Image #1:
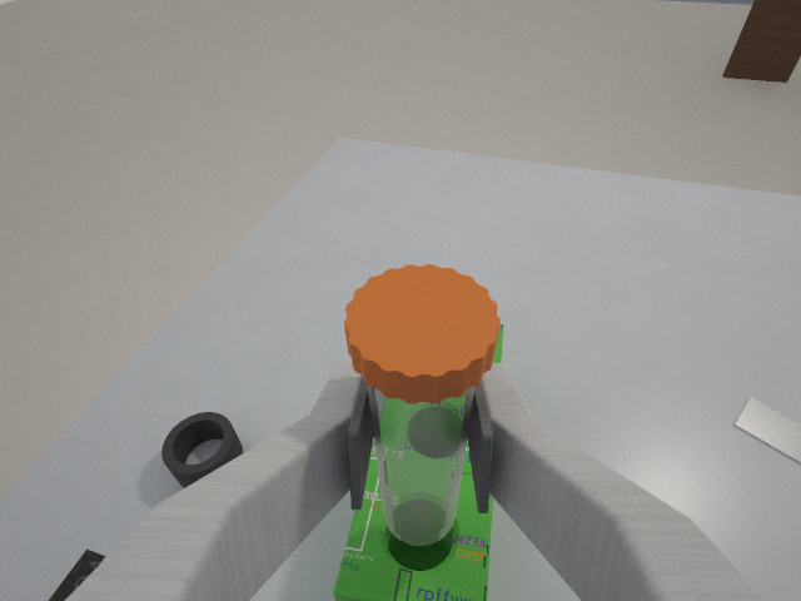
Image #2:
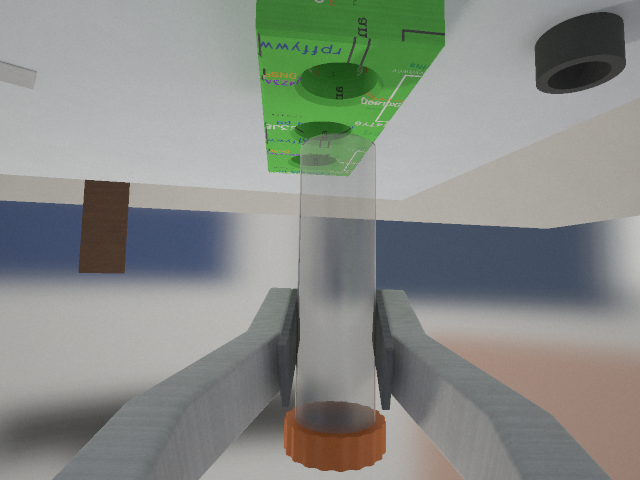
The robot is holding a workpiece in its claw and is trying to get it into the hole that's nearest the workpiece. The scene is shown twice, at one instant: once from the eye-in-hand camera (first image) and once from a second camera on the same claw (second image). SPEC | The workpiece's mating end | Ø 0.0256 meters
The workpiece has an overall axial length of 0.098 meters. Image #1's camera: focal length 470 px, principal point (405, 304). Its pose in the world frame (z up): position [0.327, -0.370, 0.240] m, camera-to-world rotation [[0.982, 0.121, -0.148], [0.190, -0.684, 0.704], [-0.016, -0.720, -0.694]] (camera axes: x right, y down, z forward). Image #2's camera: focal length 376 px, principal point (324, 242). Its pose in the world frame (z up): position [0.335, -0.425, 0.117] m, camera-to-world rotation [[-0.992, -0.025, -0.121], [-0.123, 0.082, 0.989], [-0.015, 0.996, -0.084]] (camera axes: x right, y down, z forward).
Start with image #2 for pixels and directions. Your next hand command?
It's lined up and straight, so push it straight in.
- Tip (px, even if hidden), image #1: (419, 508)
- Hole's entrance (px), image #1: (419, 531)
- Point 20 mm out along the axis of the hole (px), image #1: (419, 509)
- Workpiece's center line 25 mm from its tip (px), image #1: (419, 475)
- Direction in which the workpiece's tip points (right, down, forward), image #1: [0.02, 0.71, 0.70]
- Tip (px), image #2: (338, 145)
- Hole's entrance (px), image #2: (338, 87)
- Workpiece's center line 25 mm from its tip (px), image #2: (337, 218)
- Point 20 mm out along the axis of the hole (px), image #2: (338, 143)
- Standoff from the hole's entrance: 20.8 mm
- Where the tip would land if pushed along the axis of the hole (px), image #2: (339, 87)
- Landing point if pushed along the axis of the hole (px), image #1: (419, 530)
